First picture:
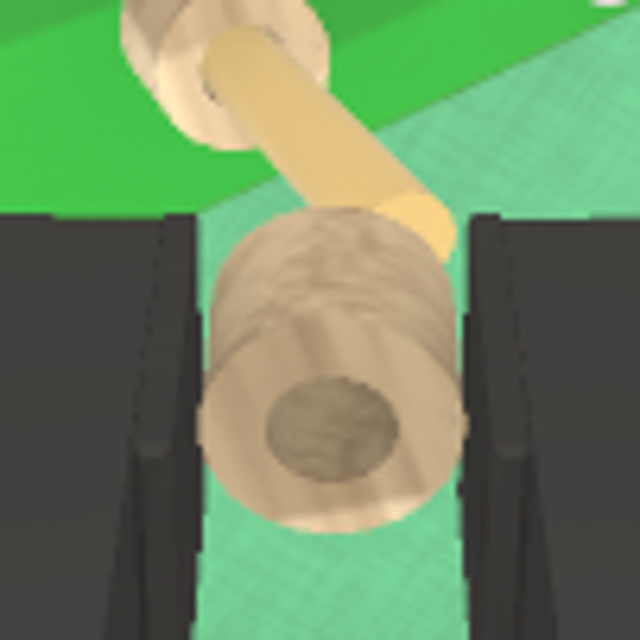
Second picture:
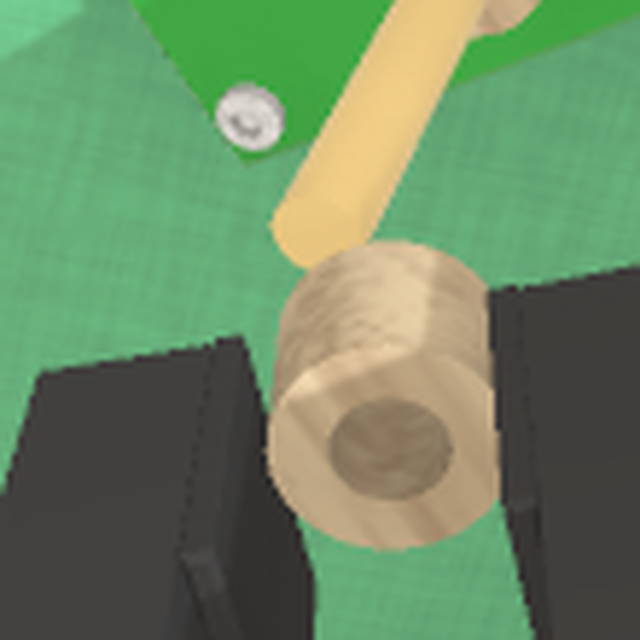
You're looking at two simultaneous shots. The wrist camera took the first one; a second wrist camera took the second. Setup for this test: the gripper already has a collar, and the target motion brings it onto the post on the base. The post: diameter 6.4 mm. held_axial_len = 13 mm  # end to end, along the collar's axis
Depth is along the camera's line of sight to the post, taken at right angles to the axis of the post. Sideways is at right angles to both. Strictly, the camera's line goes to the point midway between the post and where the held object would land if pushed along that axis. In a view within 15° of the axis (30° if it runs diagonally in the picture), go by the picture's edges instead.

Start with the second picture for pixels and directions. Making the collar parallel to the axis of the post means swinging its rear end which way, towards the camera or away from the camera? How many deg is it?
Away, 16 degrees

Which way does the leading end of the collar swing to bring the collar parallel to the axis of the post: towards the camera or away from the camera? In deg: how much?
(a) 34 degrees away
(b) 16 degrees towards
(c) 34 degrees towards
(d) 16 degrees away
b

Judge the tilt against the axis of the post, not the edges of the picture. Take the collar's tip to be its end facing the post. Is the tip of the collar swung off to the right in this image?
No.

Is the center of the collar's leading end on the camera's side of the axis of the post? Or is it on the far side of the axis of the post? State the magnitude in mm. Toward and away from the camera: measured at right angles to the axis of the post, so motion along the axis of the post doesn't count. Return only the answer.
Camera's side, 3.8 mm

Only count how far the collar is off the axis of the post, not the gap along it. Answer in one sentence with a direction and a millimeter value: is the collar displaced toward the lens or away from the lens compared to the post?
It is displaced 3.8 mm toward the lens.
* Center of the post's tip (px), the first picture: (407, 240)
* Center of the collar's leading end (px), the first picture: (332, 307)
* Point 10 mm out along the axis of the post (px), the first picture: (465, 301)
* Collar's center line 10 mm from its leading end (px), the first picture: (332, 404)
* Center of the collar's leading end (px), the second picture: (391, 338)
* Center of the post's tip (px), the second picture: (317, 235)
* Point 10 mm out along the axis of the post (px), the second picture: (267, 330)
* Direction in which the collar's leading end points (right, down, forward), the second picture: [0.00, -0.27, 0.96]
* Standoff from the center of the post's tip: 9.7 mm
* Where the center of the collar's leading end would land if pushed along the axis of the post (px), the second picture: (434, 244)
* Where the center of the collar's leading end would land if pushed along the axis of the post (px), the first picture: (283, 245)

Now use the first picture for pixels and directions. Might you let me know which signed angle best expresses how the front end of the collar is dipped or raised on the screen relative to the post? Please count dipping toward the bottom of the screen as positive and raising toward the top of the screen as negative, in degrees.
-7°

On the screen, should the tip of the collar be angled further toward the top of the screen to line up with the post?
No
